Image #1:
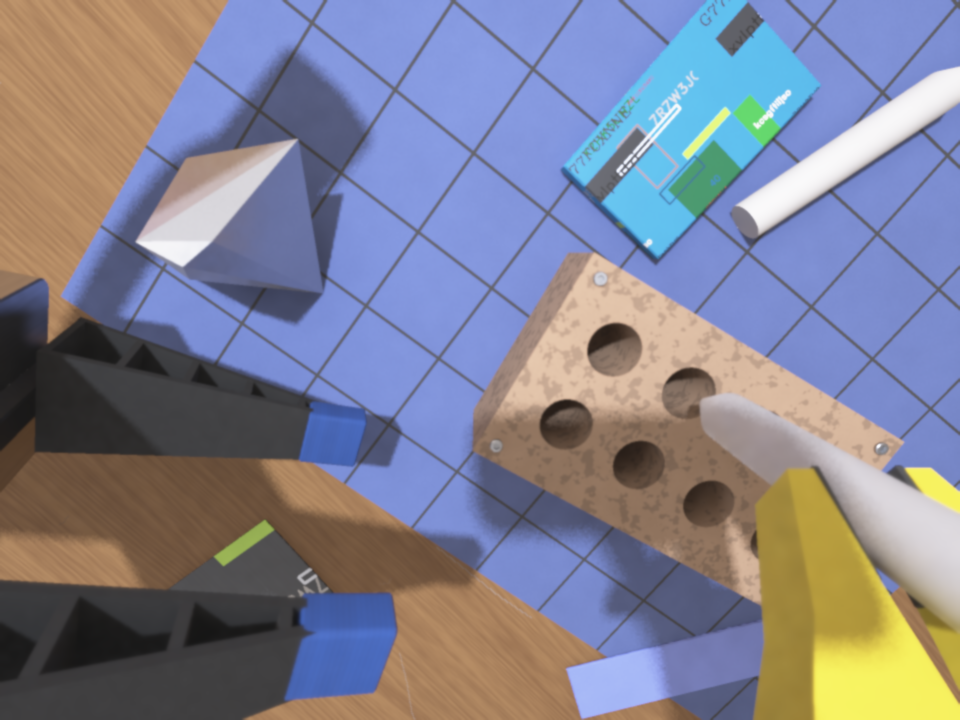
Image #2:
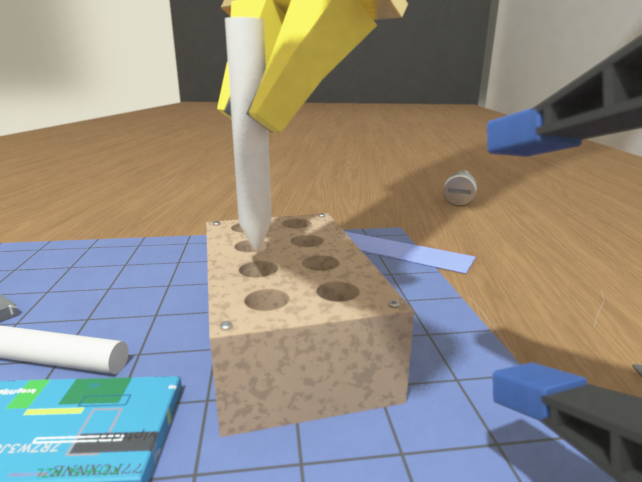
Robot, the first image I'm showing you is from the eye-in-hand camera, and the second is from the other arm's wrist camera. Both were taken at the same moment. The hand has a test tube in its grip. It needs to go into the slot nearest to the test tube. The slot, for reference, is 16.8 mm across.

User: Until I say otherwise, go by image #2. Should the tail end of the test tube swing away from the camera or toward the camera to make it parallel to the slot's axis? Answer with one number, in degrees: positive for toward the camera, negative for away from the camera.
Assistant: 0
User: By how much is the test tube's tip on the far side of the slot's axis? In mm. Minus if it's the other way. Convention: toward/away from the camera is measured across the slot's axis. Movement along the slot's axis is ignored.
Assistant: 0.9
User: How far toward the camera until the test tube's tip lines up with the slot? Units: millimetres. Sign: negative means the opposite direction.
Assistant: 0.9
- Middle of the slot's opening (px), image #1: (688, 393)
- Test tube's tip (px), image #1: (705, 403)
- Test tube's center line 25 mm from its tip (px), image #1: (753, 434)
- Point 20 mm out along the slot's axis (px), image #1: (720, 414)
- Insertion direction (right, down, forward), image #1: [-0.01, -0.22, 0.98]
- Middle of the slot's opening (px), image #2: (258, 269)
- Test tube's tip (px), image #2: (256, 248)
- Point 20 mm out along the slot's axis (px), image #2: (256, 225)
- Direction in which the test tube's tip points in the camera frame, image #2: [-0.01, 0.93, 0.37]
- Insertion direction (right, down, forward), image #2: [0.00, 0.93, 0.36]
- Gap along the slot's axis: 9.2 mm
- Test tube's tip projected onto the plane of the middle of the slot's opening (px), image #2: (257, 268)
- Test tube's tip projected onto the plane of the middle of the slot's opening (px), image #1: (691, 394)
